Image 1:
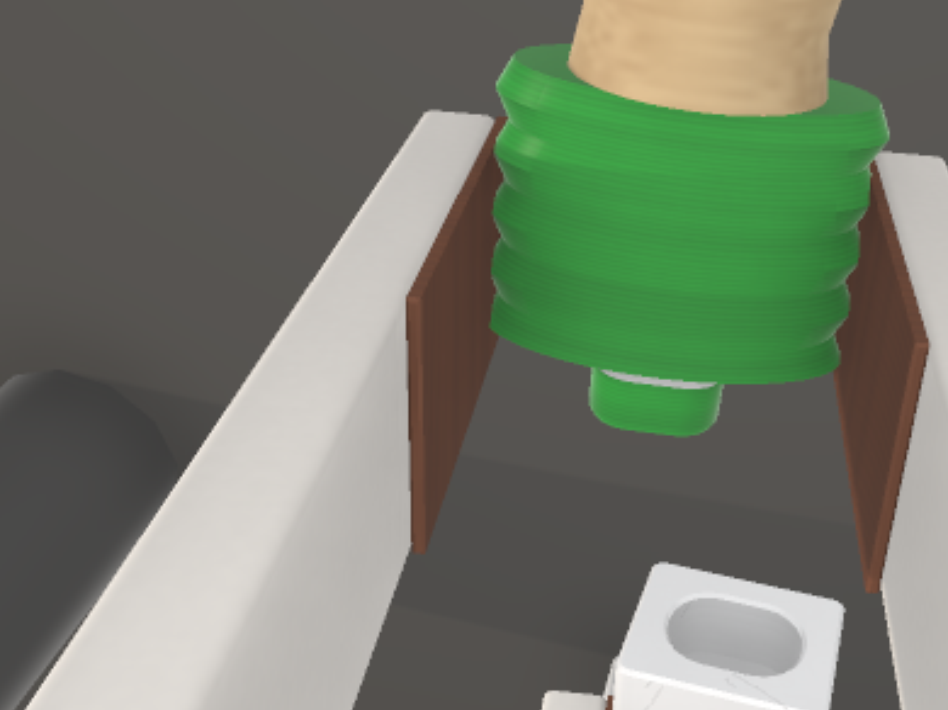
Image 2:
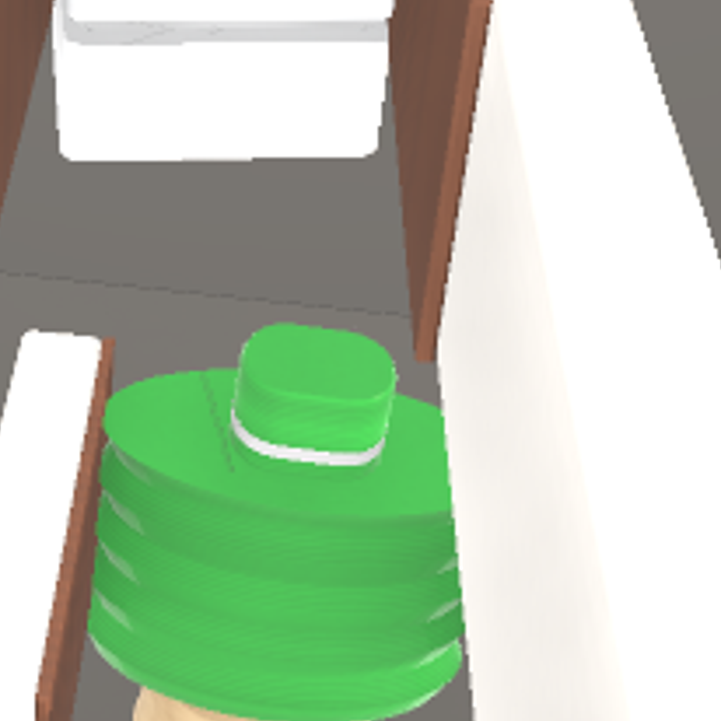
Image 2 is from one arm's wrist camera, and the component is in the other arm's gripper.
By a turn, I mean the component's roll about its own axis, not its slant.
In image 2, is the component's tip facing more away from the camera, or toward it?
Toward
